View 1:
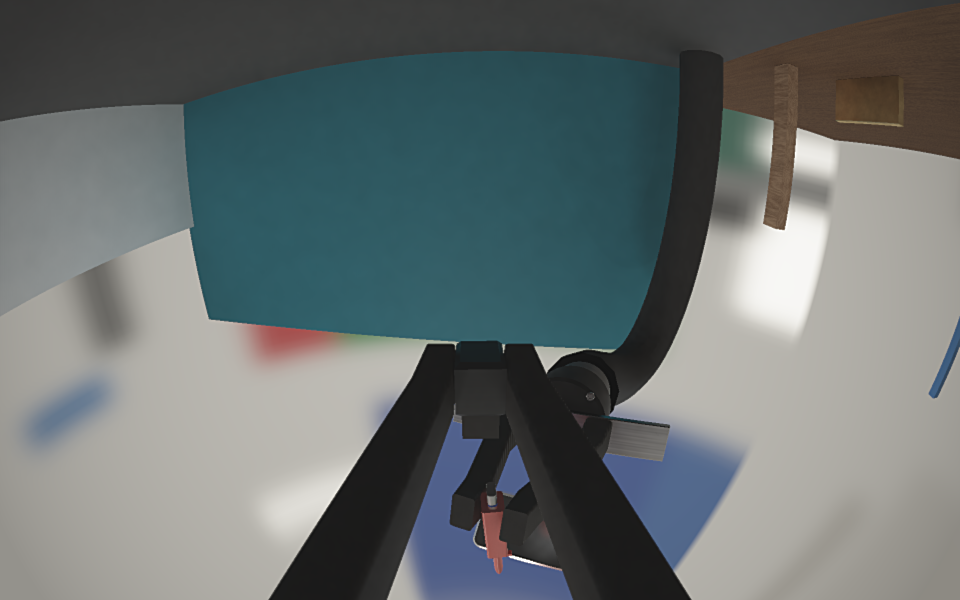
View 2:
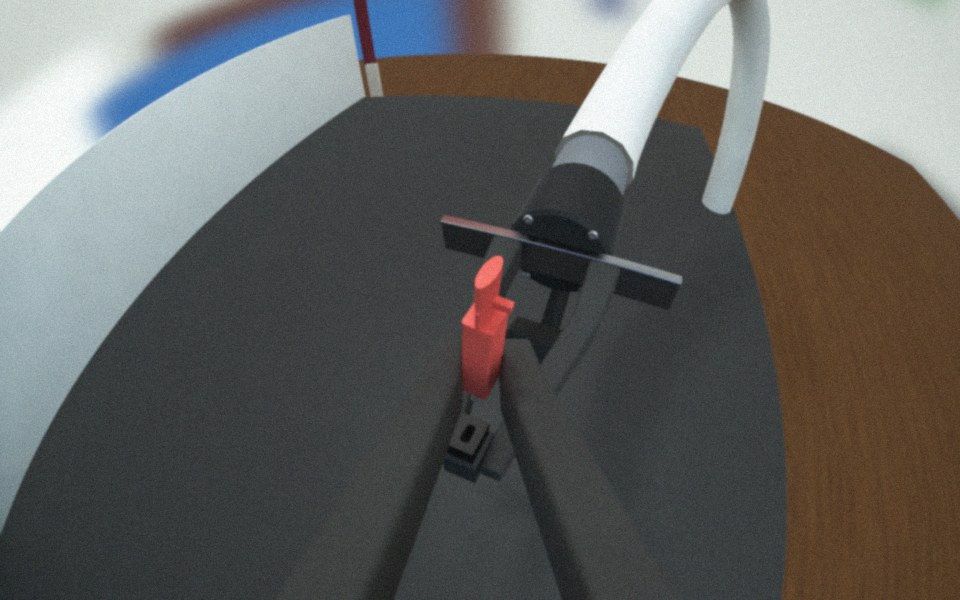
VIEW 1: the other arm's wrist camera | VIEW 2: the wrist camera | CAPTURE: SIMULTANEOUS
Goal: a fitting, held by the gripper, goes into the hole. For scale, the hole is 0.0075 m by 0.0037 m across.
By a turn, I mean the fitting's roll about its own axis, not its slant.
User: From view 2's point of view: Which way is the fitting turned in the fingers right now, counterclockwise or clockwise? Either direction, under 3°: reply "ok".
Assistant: Clockwise
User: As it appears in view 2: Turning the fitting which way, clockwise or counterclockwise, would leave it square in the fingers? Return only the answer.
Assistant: Counterclockwise
